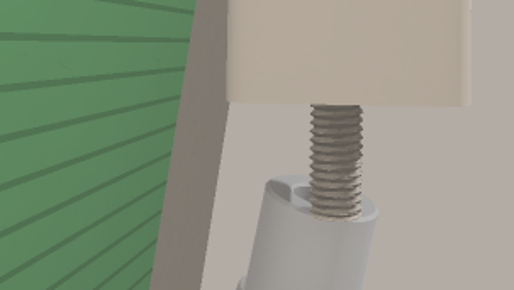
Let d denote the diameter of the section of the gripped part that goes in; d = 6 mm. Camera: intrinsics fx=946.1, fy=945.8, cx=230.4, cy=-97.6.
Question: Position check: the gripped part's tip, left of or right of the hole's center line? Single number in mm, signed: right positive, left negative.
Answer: 1.9

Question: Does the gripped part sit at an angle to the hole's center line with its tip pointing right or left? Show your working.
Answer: Tip at (335, 214)
20 mm back along its center line: (337, 33)
If it were straight, that would be at (372, 38)
The difference has a component of 35.1 px left
At about 9.14 px/mm, that's 35.1 / 9.14 = 3.8 mm
Its rear end leans asin(3.8 / 20) = 11° that way, so its tip points right
=> right

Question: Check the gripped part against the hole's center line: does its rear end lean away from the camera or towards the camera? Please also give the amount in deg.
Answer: 3° away

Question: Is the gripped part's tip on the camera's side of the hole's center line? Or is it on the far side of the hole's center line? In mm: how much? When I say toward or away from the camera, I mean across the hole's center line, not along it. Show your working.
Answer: Tip at (335, 214), hole at (322, 195)
Gap along the axis ≈ 0.7 mm
Pushed straight in, it lands at (334, 220)
Its miss has a component of 22.1 px towards the camera
Scale that way ≈ 2.83 px/mm
Offset = 22.1 / 2.83 = 7.8 mm
=> 7.8 mm to the camera's side

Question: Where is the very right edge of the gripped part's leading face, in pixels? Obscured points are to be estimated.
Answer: (361, 216)

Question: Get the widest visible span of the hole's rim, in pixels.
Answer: 59

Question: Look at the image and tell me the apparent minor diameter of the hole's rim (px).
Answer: 18

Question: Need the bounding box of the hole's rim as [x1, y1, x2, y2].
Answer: [293, 183, 351, 206]

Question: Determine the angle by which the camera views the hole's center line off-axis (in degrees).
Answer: 72

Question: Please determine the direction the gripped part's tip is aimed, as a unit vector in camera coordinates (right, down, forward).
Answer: [-0.02, 1.00, -0.04]

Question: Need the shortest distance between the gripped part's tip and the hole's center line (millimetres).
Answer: 8.0
